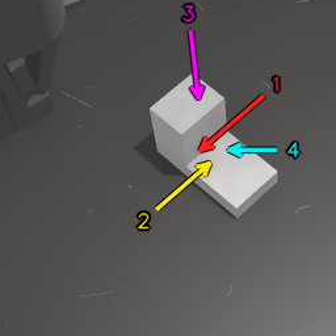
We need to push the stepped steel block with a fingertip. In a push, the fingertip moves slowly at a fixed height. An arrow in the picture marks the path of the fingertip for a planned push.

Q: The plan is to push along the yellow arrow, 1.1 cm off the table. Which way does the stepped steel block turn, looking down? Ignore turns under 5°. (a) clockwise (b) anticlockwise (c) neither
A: b
